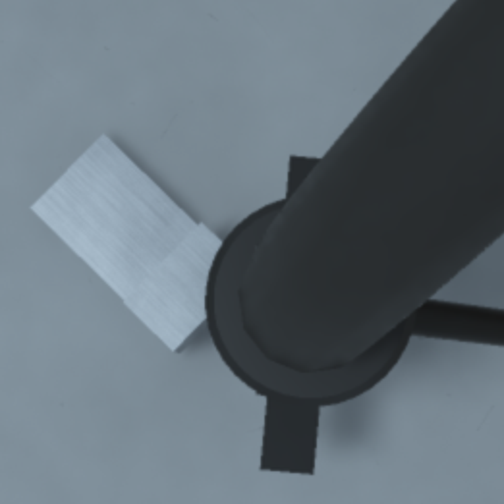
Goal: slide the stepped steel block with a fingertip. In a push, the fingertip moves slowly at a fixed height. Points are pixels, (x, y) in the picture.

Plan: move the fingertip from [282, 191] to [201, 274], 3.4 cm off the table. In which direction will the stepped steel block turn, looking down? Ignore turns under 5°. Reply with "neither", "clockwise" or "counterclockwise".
clockwise
